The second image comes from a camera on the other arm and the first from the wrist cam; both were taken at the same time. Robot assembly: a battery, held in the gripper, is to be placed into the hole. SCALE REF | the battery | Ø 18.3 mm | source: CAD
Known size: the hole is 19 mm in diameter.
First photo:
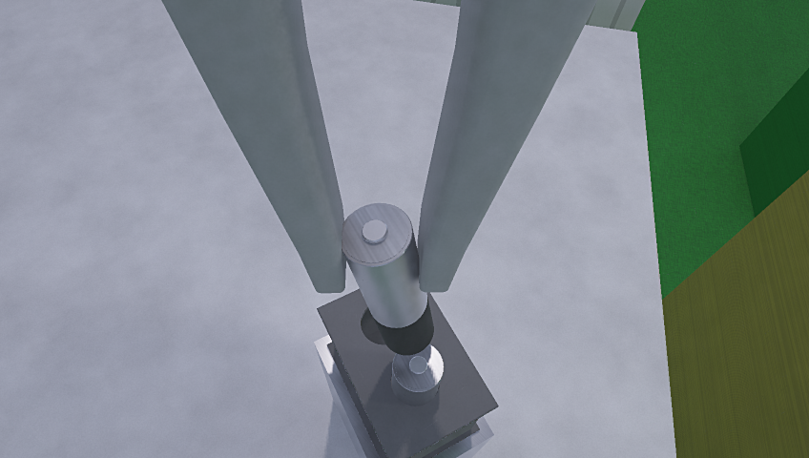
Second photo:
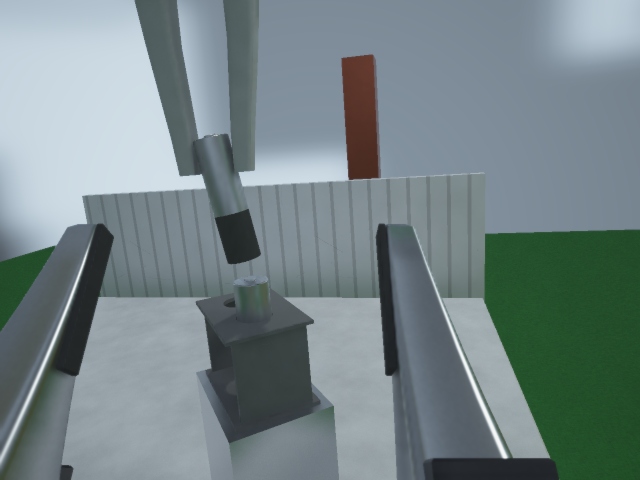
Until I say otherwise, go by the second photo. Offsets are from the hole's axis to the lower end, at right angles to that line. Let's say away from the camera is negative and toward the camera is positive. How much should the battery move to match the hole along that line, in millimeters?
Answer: -15.7 mm
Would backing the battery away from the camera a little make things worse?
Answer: No
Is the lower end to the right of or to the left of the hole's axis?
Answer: Right
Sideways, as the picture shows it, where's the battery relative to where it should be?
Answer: Too far right
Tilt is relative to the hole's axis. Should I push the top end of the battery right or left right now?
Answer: Right
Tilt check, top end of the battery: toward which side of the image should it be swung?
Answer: Right
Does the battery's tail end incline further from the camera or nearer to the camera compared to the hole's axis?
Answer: Further
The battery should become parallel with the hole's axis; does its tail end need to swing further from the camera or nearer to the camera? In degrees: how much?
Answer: 3° nearer
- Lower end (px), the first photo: (408, 330)
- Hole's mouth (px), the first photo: (383, 322)
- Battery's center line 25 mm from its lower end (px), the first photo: (398, 300)
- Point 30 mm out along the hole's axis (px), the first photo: (383, 291)
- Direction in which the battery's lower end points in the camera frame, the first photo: [0.13, 0.53, 0.84]
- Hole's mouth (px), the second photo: (239, 301)
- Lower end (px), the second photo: (244, 258)
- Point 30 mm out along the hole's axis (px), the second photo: (234, 251)
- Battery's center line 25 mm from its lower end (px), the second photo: (231, 213)
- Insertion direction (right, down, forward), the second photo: [0.07, 0.97, 0.21]
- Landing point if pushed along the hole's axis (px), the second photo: (250, 309)
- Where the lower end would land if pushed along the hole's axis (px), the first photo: (405, 356)
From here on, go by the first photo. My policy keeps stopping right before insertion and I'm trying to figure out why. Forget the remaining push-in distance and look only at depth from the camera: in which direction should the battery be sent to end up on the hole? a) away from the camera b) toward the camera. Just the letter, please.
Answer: a
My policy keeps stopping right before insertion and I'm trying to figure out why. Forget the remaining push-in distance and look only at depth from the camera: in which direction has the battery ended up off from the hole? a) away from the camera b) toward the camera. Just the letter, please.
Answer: b
